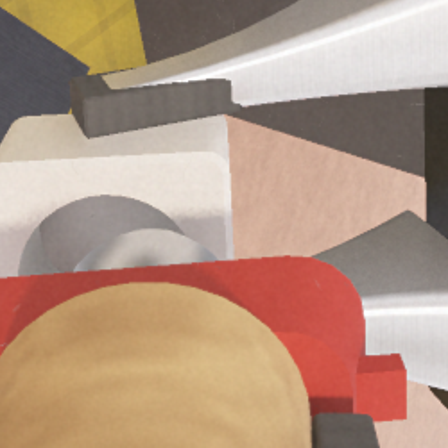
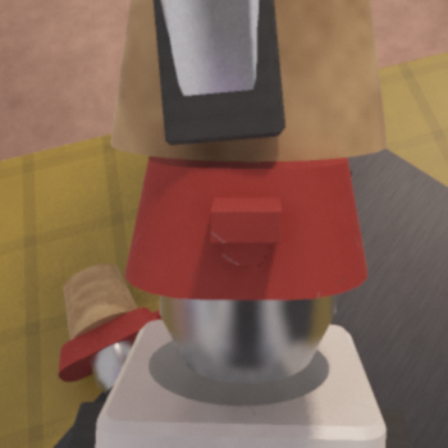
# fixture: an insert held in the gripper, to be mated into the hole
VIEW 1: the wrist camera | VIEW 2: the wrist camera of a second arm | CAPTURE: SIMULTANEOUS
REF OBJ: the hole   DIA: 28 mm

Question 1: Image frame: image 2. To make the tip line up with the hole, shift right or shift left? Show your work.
Tip at x=247, y=351, hole at x=239, y=362
Gap along the axis ≈ 4.3 mm
Pushed straight in, it lands at x=246, y=382
Its miss has a component of 7.6 px right
Scale that way ≈ 6.66 px/mm
Offset = 7.6 / 6.66 = 1.1 mm
=> Left
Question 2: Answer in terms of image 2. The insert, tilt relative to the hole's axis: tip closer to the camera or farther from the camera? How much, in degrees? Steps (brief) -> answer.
Tip at x=247, y=351
20 mm back along its center line: x=249, y=214
If it were straight, that would be at x=253, y=213
The difference has a component of 1.0 px closer to the camera
At about 1.31 px/mm, that's 1.0 / 1.31 = 0.8 mm
Its back end leans asin(0.8 / 20) = 2° that way, so its tip points farther from the camera
=> 2° farther
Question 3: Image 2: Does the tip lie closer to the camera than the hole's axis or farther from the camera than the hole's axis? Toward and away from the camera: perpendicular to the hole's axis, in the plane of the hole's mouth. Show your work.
Image 2: tip at x=247, y=351, hole at x=239, y=362
Image 1: tip at x=150, y=285, hole at x=108, y=279
Let g be the gap along the axis, d the offset away from image 2's camera, and s the offset to the right in image 2
s ≈ 1.1 mm
In image 2 it looks 1.4 mm out along the axis: 0.92 g + 0.38 d = 1.4
In image 1 it looks 6.4 mm across the axis (right is positive): -0.97 d - 0.24 s = 6.4
Solving: g = 4.4 mm, d = -6.9 mm
=> Closer
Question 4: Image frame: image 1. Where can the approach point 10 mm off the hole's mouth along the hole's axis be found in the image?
x=100, y=317
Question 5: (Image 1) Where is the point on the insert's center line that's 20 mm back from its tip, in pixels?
x=146, y=374
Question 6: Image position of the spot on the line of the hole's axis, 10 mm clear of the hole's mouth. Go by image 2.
x=242, y=297
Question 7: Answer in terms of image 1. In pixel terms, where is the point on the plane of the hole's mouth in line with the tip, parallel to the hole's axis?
x=151, y=269
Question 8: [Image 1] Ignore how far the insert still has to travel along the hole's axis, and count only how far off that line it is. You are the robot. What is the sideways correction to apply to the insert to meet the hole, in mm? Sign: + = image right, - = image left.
-6.5 mm
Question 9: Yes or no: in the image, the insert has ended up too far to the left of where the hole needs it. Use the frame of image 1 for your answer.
No
